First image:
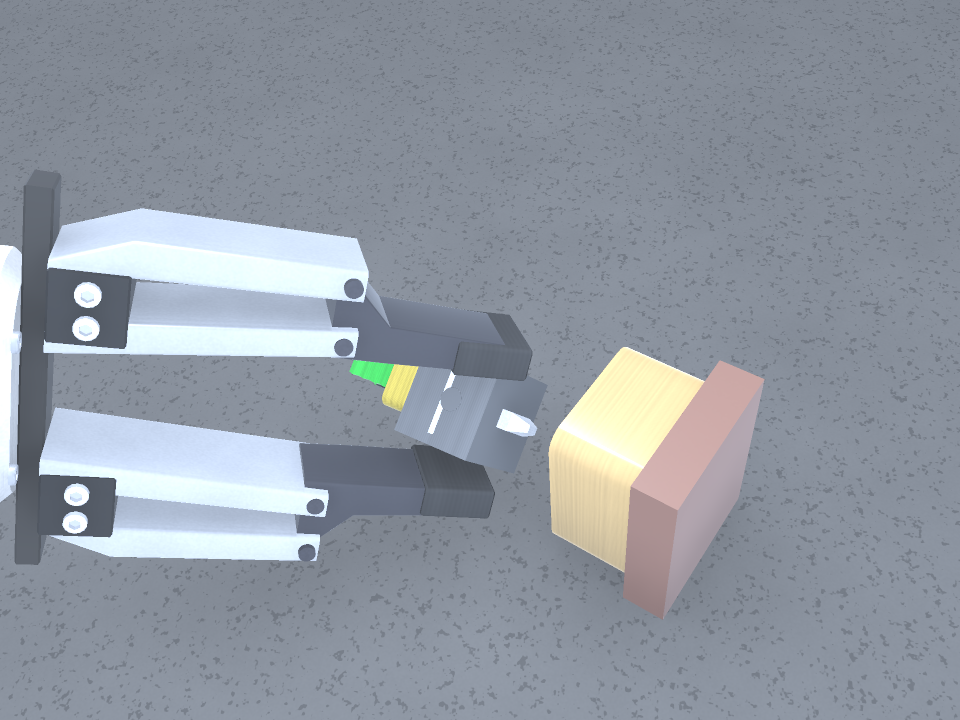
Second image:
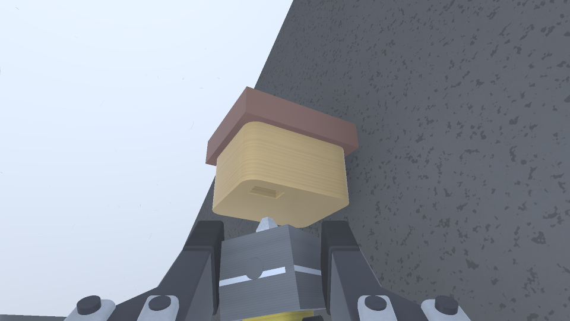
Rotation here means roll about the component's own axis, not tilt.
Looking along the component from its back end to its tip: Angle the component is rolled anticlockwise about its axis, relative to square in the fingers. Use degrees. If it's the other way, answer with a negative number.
26
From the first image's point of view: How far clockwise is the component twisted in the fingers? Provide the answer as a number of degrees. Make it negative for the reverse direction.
26
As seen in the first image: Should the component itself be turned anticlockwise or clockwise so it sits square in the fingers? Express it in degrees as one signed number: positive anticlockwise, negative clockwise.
26
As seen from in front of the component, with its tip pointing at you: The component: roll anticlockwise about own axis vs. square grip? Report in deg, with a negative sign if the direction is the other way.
-26
